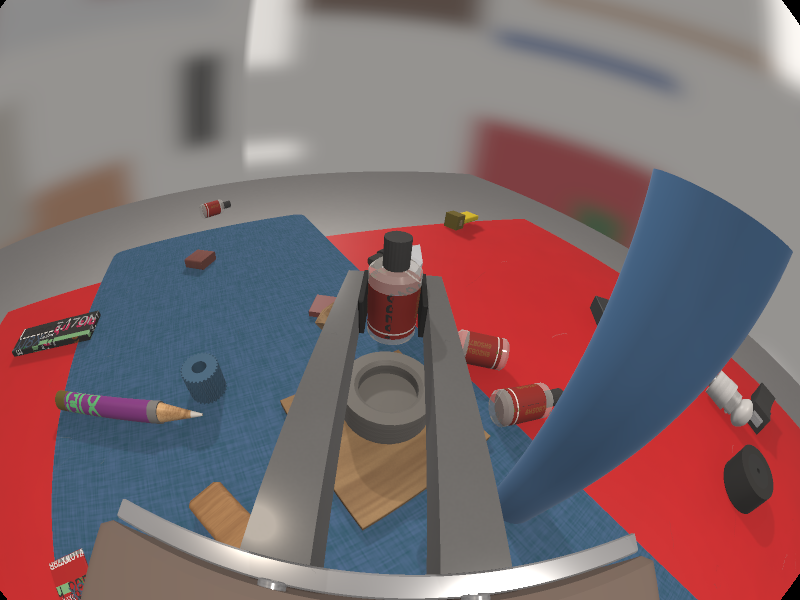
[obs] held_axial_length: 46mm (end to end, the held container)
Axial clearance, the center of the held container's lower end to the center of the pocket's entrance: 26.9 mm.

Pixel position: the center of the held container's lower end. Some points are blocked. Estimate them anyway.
(390, 331)
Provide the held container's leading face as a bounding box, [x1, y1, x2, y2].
[371, 319, 409, 344]
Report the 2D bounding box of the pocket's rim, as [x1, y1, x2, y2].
[358, 362, 419, 409]
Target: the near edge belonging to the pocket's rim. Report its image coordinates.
(385, 409)
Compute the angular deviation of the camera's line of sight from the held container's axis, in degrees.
48°
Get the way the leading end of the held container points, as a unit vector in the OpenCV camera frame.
[-0.07, 0.80, 0.59]
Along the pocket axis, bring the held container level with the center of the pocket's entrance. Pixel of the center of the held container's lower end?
(385, 372)
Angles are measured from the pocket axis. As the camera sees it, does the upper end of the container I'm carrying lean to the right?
No
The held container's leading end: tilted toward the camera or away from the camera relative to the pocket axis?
Away
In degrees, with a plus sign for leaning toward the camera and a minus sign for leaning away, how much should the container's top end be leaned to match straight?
-2°
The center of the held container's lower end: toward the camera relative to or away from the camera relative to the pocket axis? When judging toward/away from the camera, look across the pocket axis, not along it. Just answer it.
Away
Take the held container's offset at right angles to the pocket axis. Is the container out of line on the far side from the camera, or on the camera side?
On the far side from the camera, 7.8 mm.
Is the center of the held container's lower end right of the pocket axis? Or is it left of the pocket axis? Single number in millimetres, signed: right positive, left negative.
-2.6
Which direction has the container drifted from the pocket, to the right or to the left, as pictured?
It has drifted to the left.
